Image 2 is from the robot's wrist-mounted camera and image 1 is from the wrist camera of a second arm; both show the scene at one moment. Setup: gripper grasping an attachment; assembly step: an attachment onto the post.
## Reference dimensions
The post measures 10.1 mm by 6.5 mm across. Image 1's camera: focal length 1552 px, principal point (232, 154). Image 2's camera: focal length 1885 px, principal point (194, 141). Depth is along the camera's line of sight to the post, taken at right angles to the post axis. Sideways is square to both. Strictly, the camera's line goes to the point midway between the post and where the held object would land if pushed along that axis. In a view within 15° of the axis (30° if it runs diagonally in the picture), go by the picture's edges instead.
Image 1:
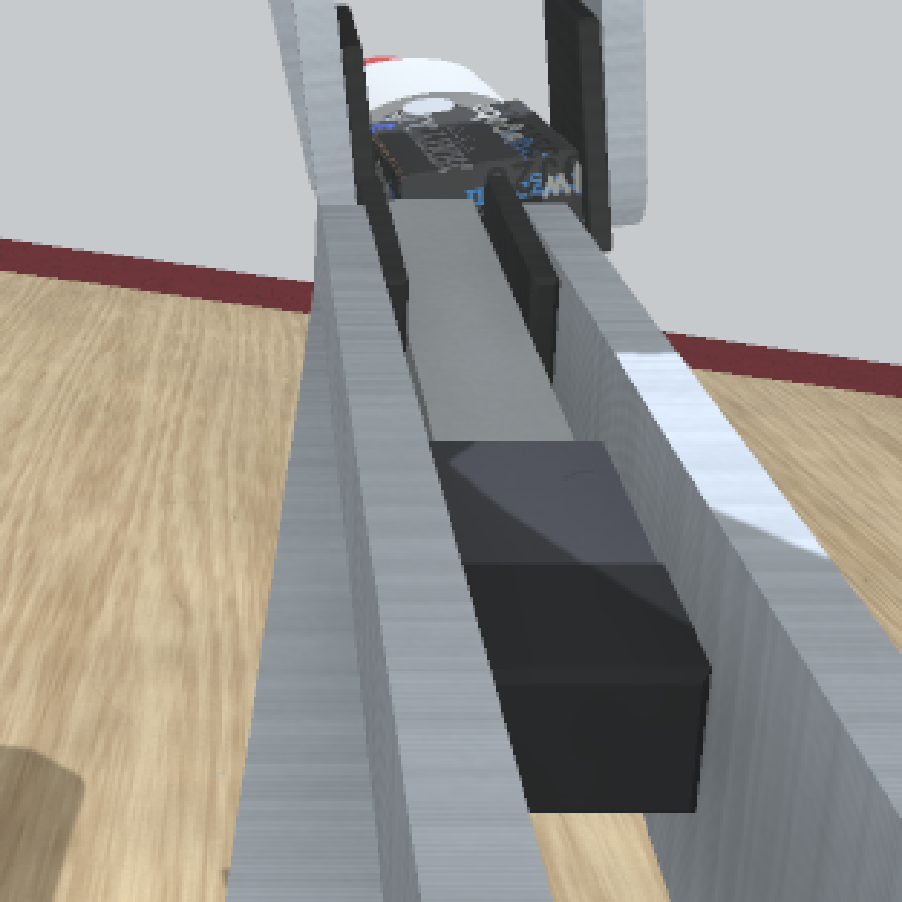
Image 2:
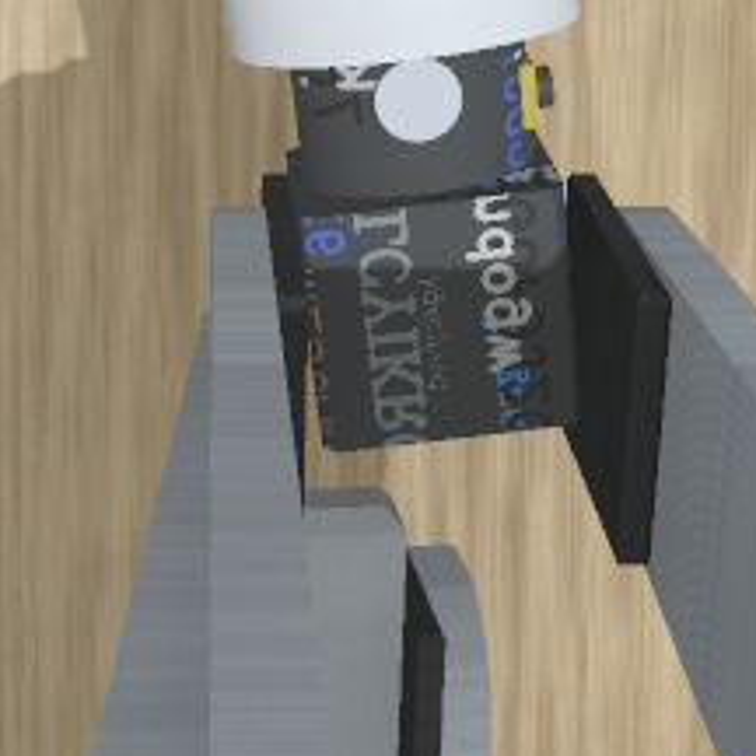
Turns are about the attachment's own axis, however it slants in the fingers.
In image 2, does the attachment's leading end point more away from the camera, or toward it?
Away

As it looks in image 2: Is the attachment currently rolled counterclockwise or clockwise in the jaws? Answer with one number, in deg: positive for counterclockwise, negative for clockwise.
0.0
